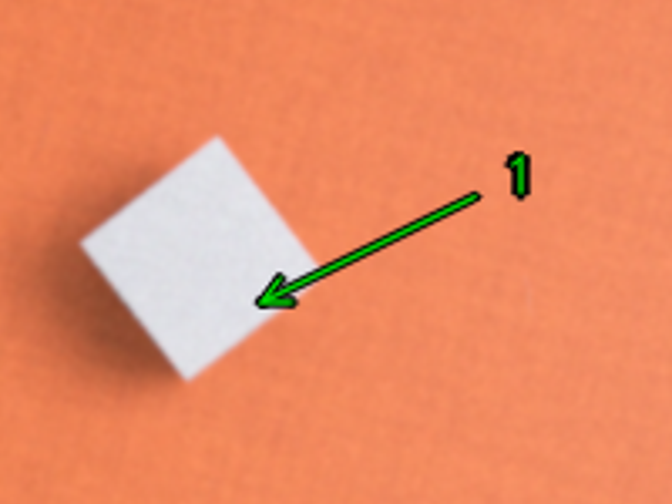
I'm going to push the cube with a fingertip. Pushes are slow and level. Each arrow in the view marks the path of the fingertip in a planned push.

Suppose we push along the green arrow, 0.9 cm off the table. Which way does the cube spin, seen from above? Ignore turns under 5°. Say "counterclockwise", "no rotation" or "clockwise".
clockwise
